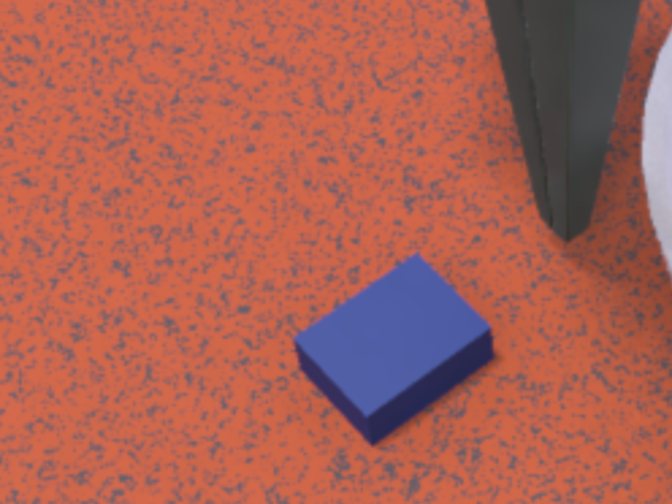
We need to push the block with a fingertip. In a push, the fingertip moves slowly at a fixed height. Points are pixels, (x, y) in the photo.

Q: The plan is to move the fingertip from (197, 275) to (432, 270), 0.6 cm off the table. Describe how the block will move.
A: It slides, and turns clockwise by about 20° (seen from above).
